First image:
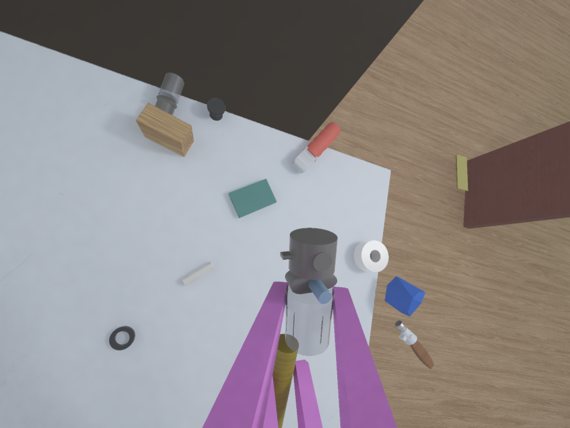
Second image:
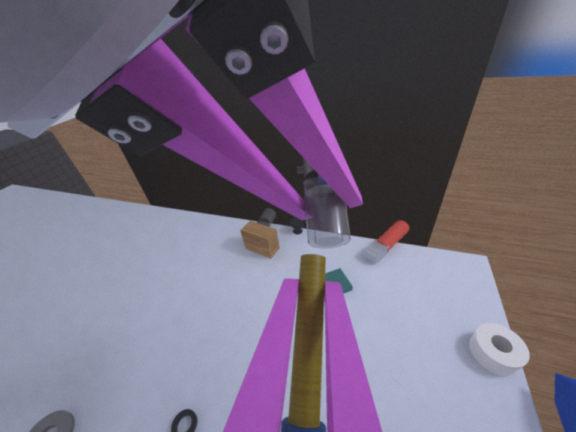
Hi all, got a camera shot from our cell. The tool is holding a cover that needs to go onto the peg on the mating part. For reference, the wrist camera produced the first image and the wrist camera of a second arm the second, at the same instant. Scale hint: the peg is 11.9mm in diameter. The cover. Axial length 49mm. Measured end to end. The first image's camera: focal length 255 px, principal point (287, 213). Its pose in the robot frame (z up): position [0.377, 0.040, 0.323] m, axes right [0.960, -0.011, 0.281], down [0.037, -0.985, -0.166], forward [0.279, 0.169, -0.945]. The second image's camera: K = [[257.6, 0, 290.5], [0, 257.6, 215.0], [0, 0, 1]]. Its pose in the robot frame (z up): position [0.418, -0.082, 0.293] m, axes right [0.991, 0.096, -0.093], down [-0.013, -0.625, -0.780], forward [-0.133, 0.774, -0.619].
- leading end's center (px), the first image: (306, 338)
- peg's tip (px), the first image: (286, 342)
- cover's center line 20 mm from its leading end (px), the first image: (309, 299)
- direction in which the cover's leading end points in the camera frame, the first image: [-0.03, 0.96, 0.27]
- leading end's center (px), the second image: (329, 241)
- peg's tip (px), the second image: (313, 257)
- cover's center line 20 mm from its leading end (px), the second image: (325, 203)
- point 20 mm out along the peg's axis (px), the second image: (315, 219)
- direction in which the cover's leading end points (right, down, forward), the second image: [0.03, 0.90, -0.44]
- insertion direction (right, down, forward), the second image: [-0.09, 0.91, -0.41]
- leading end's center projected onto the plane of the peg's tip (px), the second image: (328, 255)
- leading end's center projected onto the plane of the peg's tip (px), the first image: (304, 350)
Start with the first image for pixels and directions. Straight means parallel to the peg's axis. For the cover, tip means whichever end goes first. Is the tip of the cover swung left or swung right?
It's swung right.
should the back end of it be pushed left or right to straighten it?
right
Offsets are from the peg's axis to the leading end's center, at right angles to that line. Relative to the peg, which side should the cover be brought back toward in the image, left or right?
Left
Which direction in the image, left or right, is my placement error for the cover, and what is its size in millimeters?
Right, 8.7 mm
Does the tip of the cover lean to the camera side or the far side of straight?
It leans to the far side, by 2°.
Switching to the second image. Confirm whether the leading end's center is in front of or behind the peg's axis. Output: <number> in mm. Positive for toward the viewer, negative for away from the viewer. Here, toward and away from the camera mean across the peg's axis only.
5.4
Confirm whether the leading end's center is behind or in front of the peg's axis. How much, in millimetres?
5.4 mm in front
